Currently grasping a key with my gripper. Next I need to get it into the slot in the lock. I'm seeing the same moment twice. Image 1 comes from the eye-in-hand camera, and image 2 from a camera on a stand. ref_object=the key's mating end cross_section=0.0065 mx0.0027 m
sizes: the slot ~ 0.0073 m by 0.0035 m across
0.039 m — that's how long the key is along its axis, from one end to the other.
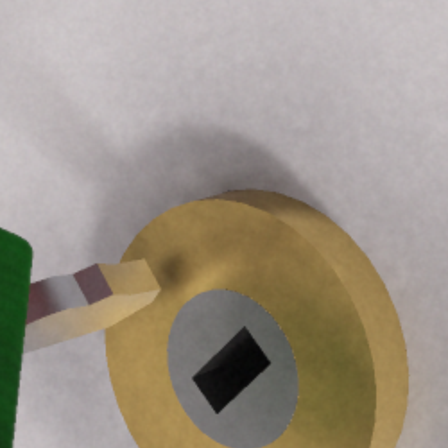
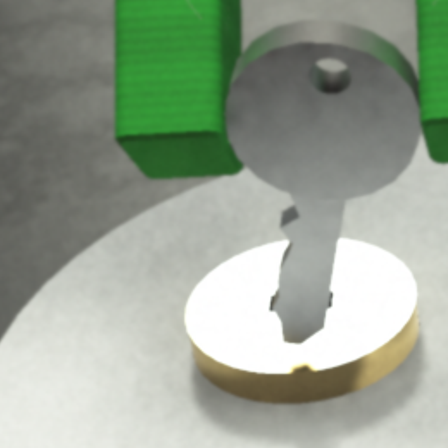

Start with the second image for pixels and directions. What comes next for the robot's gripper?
Swing the key's tail end 12° left and 9° to the far side, pivoting on its tip. Shift the key 0.002 m right and 0.009 m to the far side. Then push it straight in.
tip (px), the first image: (148, 280)
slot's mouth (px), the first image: (230, 370)
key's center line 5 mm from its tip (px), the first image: (92, 297)
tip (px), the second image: (292, 335)
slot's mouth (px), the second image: (301, 302)
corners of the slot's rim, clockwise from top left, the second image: (270, 295), (334, 291), (332, 309), (267, 313)
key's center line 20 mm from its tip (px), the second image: (313, 193)
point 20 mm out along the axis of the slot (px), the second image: (277, 148)
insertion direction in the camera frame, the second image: [0.05, 0.80, 0.59]
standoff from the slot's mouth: 0.002 m
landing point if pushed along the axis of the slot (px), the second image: (295, 350)
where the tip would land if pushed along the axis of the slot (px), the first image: (164, 275)
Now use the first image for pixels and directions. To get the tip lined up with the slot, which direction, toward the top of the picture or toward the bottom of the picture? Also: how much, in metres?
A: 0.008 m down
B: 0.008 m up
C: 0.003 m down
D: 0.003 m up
A
